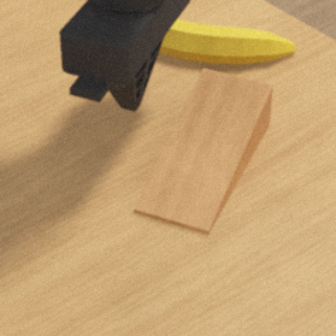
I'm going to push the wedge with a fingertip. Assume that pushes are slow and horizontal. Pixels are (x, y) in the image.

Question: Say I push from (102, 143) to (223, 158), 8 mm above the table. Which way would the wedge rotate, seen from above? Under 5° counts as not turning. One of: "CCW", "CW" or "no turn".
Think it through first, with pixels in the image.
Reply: In the image, it goes mostly right.
The center of mass is at (214, 138).
The push's line passes below the center of mass.
Pushing right, below the center of mass, turns it counterclockwise.
Answer: CCW
